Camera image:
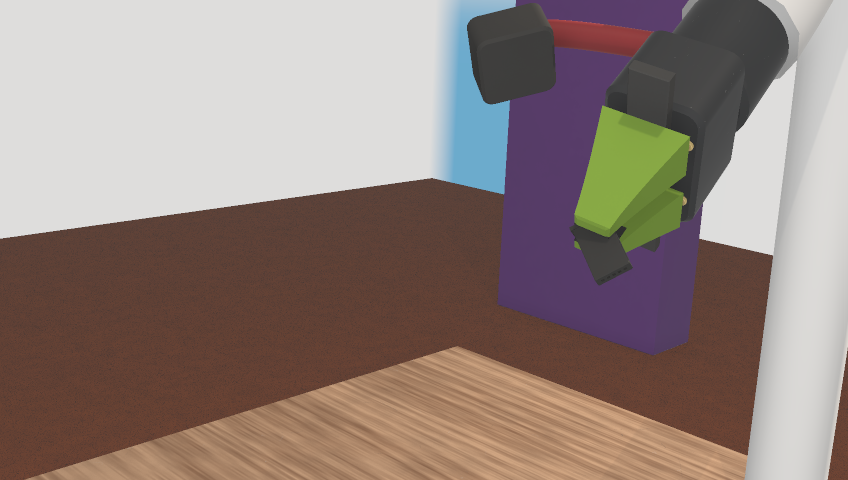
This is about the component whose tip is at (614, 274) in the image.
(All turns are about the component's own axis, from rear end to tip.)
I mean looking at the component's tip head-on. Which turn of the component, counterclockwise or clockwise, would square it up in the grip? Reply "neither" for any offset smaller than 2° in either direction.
Clockwise
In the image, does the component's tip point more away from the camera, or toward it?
Toward
